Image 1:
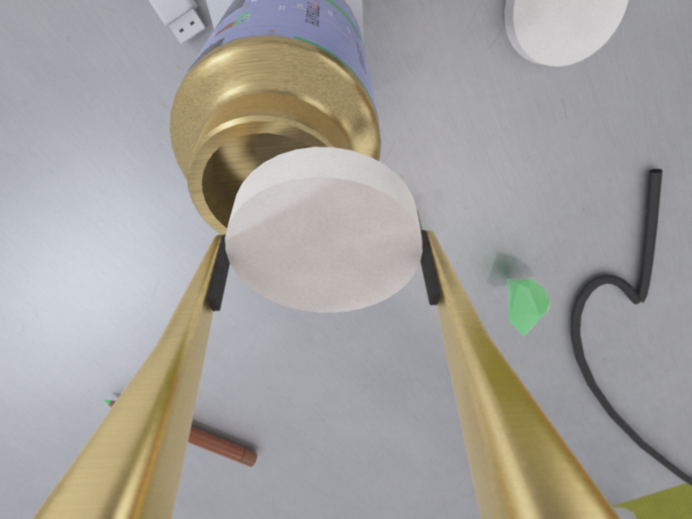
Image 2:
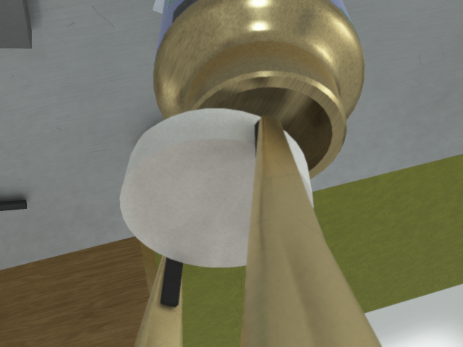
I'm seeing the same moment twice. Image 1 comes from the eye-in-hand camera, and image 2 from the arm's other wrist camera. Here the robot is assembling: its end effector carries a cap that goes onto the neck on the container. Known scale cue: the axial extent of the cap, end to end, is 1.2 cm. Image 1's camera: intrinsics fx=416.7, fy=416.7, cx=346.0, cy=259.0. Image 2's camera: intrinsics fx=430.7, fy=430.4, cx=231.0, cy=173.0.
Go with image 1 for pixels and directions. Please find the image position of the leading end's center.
(325, 225)
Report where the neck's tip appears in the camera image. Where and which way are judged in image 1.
(271, 195)
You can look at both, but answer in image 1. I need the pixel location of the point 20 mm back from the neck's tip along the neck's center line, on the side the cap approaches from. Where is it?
(263, 243)
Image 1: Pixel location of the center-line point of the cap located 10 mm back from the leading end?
(324, 251)
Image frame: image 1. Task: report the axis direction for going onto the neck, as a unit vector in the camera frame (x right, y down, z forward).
[-0.04, -0.70, 0.72]
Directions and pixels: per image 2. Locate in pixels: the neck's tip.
(264, 142)
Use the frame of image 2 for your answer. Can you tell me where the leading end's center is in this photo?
(218, 181)
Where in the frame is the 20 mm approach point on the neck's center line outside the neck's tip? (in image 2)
(271, 198)
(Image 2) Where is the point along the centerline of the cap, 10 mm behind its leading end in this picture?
(217, 207)
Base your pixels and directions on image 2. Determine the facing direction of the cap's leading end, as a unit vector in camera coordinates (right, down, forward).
[0.01, -0.69, 0.72]
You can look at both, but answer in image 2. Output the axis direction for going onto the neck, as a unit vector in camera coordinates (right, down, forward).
[-0.03, -0.73, 0.68]
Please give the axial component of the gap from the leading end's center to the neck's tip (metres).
0.0053 m
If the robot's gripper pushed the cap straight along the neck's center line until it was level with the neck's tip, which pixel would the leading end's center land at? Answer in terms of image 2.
(218, 167)
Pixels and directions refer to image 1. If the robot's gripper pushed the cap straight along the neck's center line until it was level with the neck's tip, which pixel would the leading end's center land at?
(325, 213)
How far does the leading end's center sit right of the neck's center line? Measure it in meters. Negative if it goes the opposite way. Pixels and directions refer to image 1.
+0.0158
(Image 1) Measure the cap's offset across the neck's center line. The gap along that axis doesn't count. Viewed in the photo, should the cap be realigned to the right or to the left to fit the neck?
Left
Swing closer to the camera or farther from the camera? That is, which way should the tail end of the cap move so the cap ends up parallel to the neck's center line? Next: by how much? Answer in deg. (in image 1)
closer, 4°
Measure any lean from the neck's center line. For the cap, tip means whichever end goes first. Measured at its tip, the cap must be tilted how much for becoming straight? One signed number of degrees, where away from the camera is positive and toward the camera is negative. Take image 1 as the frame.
+4°
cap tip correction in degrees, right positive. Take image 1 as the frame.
-2
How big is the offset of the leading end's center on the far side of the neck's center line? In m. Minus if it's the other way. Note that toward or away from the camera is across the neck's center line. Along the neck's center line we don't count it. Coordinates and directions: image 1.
+0.0048
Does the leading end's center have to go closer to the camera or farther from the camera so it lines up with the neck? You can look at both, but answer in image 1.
closer
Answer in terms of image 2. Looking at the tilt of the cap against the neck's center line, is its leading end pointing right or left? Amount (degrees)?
right, 2°
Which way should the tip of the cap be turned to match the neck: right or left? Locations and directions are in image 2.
Left
